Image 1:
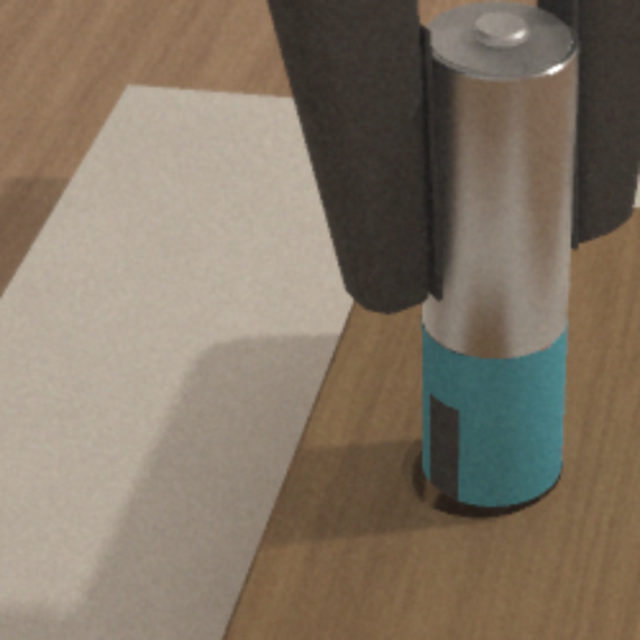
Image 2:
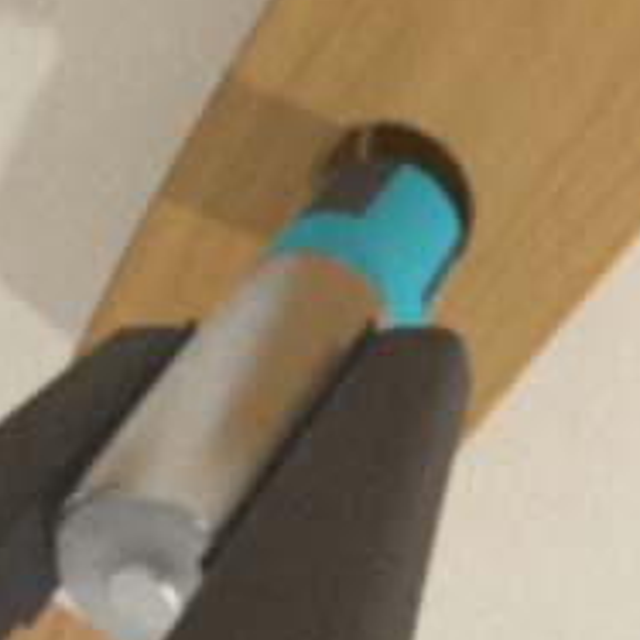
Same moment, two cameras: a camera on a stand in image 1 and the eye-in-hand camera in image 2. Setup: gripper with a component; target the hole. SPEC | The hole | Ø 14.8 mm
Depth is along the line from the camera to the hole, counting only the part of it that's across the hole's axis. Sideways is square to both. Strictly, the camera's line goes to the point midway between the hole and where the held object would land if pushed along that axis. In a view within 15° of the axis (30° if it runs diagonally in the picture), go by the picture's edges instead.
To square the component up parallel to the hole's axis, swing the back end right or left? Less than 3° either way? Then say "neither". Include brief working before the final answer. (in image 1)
Tip at [492, 463]
50 mm back along its center line: [500, 36]
If it were straight, that would be at [478, 36]
The difference has a component of 22.0 px right
At about 11.12 px/mm, that's 22.0 / 11.12 = 2.0 mm
Its back end leans asin(2.0 / 50) = 2° that way, so its tip points left
=> neither
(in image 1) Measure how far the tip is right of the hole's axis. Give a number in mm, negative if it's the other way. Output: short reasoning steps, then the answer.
Tip at [492, 463], hole at [482, 465]
Gap along the axis ≈ 1.6 mm
Pushed straight in, it lands at [492, 475]
Its miss has a component of 9.5 px right
Scale that way ≈ 9.7 px/mm
Offset = 9.5 / 9.7 = 1.0 mm
=> +1.0
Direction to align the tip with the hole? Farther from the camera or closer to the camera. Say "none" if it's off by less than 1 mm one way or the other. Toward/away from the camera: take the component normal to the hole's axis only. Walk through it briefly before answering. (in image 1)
Image 1: tip at [492, 463], hole at [482, 465]
Image 2: tip at [386, 231], hole at [389, 203]
Let g be the gap along the axis, d the offset away from image 1's camera, and s the offset to the right in image 1
s ≈ 1.0 mm
In image 1 it looks 0.1 mm out along the axis: 0.77 g + 0.64 d = 0.1
In image 2 it looks 2.0 mm out along the axis: 0.52 g - 0.82 d - 0.26 s = 2.0
Solving: g = 1.6 mm, d = -1.8 mm
=> Farther
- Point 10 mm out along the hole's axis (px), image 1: [479, 389]
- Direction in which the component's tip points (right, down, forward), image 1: [-0.06, 0.80, 0.59]
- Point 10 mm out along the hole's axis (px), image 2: [348, 249]
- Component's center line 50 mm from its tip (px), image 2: [147, 586]
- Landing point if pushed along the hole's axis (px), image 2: [392, 223]
